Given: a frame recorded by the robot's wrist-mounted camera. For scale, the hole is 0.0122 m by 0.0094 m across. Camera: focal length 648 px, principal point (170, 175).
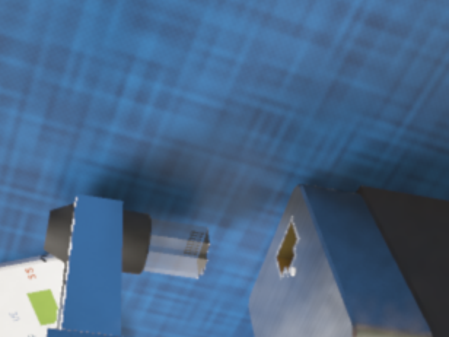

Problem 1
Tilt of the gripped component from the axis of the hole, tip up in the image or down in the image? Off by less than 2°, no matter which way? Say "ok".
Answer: ok
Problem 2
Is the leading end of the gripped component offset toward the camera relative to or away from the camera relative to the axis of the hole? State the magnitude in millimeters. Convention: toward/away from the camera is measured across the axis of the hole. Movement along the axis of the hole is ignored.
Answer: 3.6 mm away
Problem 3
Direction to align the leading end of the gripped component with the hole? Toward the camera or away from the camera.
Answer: Toward
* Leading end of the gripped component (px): (203, 252)
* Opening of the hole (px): (286, 248)
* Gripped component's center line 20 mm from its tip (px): (125, 241)
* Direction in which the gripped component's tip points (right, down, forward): [0.97, 0.16, 0.17]
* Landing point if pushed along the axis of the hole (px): (279, 264)
